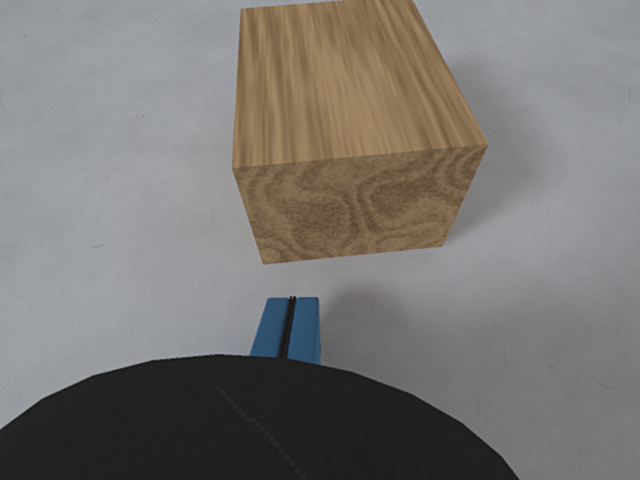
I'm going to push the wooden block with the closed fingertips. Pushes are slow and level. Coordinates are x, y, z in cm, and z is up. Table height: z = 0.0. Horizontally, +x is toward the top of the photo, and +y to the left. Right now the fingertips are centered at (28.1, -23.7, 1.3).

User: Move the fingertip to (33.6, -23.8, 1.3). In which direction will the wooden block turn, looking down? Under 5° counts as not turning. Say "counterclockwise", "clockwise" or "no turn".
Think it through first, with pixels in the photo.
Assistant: The push goes from (294, 323) to (303, 175).
In the photo, it goes mostly up.
The center of mass is at (339, 124). Projected to the push's height, it's at (338, 147).
The push's line passes left of the center of mass.
Pushing up, left of the center of mass, turns it clockwise.
Answer: clockwise
